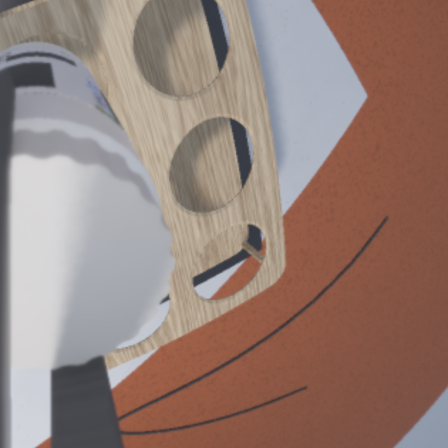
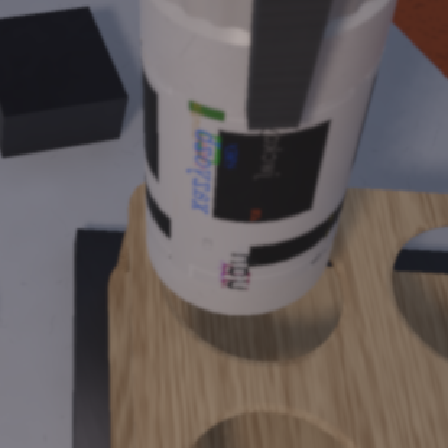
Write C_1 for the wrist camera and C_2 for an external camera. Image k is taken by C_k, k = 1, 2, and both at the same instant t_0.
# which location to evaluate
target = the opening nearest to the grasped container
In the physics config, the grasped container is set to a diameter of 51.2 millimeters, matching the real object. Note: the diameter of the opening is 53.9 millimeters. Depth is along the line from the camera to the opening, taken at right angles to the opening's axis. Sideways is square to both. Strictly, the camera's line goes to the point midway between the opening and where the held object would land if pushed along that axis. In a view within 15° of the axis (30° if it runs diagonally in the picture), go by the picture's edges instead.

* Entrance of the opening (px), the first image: x=50, y=94
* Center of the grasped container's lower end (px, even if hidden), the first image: x=35, y=104
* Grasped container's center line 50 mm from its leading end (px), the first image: x=36, y=150
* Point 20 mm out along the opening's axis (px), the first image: x=61, y=104
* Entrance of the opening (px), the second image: x=254, y=281
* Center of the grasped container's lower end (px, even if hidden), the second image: x=236, y=242
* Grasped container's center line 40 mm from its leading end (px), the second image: x=246, y=150
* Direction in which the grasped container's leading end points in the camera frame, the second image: [0.13, 0.54, 0.83]
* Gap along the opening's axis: 15.3 mm
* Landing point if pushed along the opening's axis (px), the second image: x=223, y=271
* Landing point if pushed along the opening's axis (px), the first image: x=29, y=96

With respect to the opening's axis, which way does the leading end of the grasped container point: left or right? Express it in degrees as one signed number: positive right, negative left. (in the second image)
10

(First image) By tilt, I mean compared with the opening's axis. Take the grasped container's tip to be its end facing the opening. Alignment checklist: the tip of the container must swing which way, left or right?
left

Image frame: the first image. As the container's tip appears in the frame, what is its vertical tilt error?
Tip tilted up

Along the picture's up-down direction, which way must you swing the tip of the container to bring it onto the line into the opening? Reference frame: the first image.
Downward
